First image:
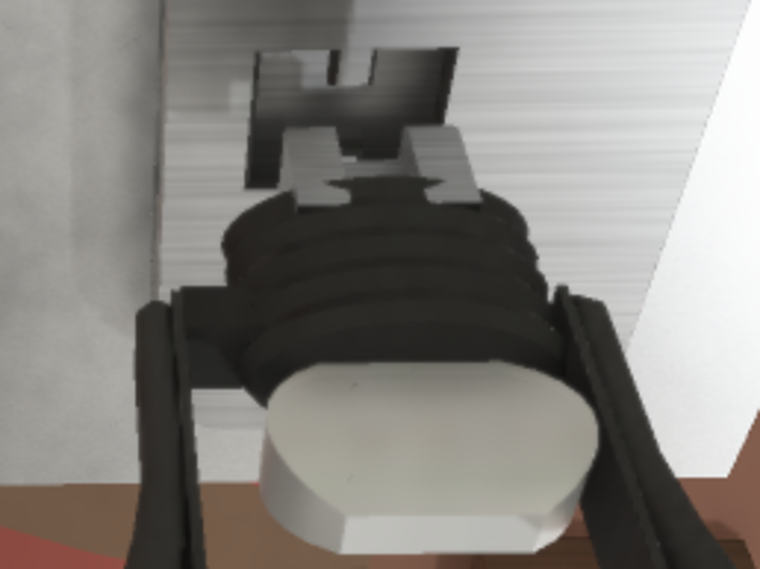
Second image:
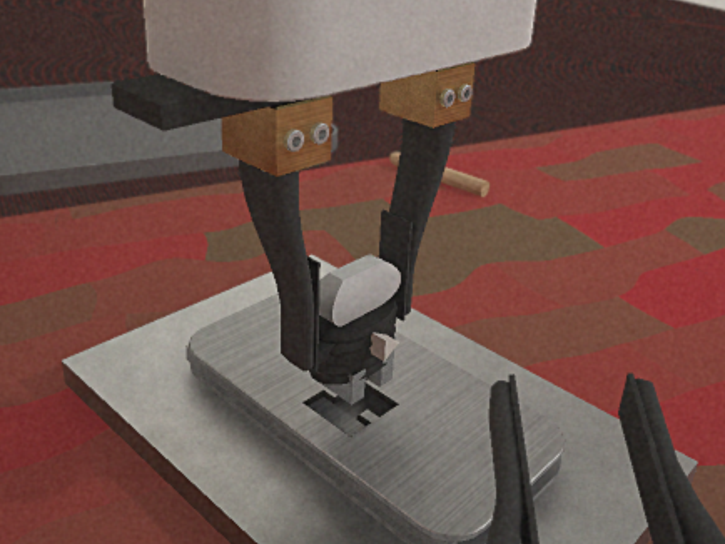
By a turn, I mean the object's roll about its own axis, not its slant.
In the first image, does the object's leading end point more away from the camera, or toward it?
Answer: away
